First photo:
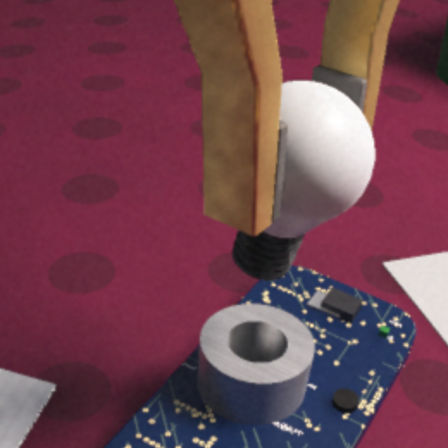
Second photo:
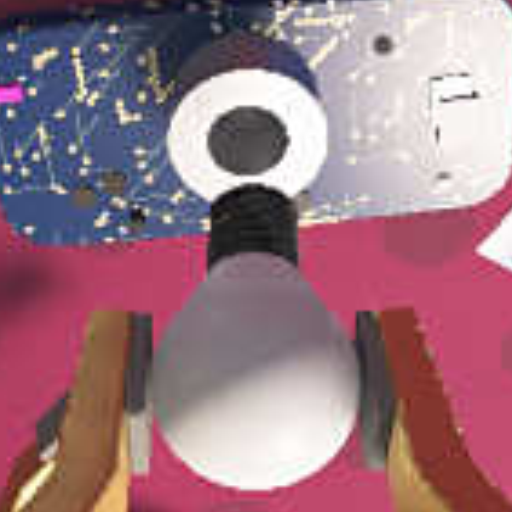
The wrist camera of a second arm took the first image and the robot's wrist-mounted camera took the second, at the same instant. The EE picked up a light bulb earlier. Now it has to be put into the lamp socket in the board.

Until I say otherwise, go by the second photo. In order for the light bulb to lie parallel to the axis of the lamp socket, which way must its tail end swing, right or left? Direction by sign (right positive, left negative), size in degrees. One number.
3

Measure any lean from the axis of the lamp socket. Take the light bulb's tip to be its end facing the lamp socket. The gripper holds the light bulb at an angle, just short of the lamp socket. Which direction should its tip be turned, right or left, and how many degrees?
Left, 3 degrees

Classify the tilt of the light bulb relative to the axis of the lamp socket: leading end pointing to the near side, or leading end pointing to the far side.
Near side

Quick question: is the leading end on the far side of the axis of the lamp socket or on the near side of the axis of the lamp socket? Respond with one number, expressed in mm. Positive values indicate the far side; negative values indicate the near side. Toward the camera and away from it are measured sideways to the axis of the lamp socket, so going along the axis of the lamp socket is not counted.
-2
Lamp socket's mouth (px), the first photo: [257, 341]
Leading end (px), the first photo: [260, 259]
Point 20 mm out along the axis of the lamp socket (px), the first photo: [266, 277]
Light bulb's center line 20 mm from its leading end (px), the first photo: [286, 193]
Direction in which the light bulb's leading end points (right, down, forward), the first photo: [-0.17, 0.57, 0.80]
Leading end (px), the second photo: [253, 211]
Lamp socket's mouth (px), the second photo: [248, 141]
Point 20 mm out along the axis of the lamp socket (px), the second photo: [252, 207]
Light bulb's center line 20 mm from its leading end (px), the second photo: [254, 317]
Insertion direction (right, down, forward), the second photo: [-0.06, -0.47, 0.88]
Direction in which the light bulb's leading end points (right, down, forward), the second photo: [-0.02, -0.65, 0.76]
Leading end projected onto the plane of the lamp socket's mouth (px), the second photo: [247, 131]
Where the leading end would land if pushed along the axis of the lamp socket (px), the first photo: [250, 337]
